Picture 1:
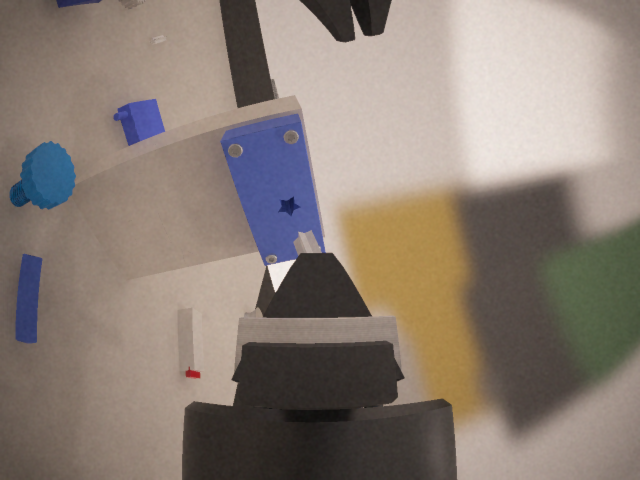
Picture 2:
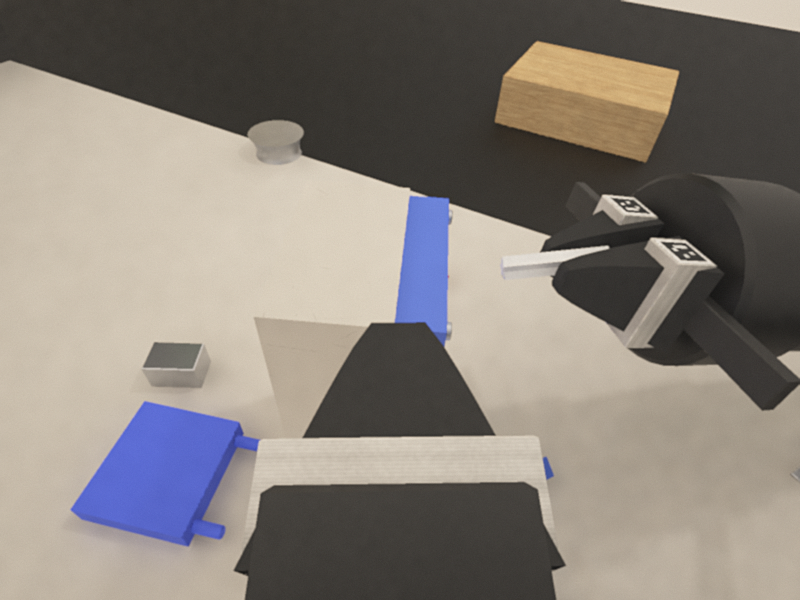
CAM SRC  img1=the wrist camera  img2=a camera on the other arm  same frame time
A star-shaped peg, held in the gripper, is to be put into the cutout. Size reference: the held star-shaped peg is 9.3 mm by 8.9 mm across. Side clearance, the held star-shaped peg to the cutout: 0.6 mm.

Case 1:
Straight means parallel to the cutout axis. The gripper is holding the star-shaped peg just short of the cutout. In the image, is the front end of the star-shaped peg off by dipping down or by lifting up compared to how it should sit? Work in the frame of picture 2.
down

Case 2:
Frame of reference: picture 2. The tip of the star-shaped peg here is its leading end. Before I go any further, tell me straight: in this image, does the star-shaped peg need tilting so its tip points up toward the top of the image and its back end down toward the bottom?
Yes

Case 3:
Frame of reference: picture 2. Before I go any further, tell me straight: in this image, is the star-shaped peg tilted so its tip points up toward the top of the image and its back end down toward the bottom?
No

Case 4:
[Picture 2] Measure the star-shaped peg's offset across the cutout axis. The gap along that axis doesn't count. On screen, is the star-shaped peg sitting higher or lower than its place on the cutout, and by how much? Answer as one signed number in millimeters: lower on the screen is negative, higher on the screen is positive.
+5 mm

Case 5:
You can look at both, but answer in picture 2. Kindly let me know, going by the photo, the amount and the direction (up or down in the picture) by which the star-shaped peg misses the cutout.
Up, 5 mm
